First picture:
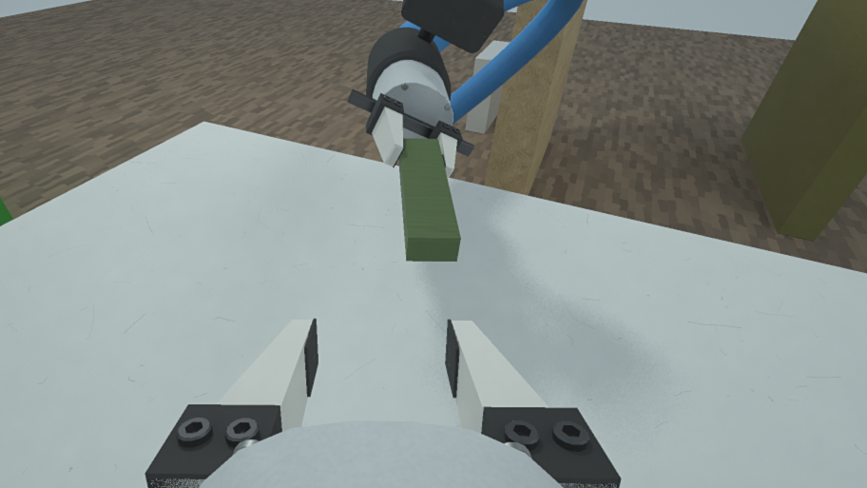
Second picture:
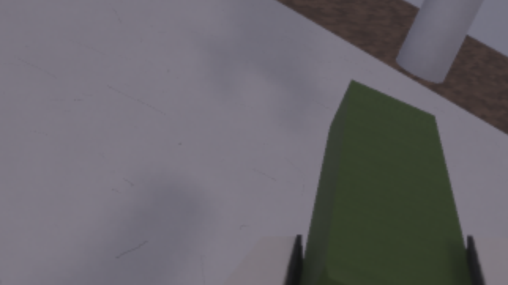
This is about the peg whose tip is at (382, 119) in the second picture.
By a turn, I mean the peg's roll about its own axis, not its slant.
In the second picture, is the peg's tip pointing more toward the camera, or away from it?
away
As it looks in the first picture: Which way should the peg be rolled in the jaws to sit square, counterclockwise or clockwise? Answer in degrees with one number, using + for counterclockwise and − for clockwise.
-24
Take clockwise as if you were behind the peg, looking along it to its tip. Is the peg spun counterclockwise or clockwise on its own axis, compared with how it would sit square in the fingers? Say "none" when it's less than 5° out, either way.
clockwise
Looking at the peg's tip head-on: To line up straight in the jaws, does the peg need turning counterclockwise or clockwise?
clockwise
